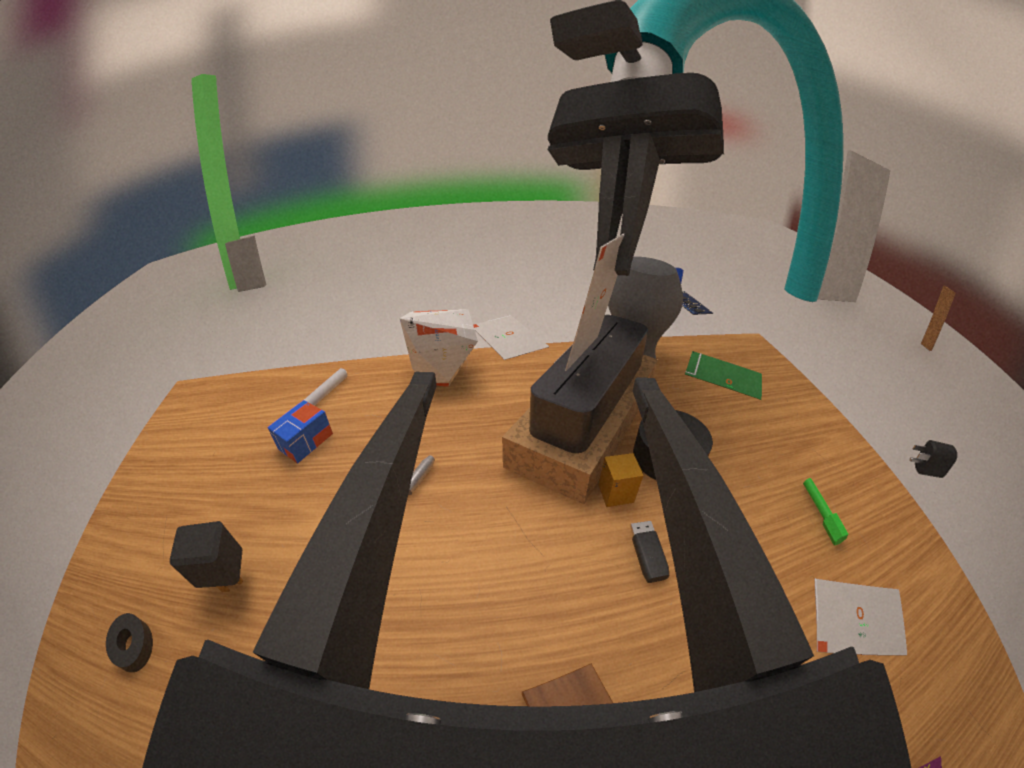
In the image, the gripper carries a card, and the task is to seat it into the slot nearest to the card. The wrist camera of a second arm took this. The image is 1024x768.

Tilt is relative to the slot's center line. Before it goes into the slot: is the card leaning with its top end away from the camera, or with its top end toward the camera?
toward
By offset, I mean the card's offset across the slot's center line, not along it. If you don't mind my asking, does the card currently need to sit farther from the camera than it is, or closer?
closer
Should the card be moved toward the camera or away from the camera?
toward the camera
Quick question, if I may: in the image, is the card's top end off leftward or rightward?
It is off 10° rightward.
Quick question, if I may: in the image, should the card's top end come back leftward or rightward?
It should come back 10° leftward.
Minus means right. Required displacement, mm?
5.0 mm
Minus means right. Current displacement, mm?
-5.0 mm
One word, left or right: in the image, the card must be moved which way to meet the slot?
left
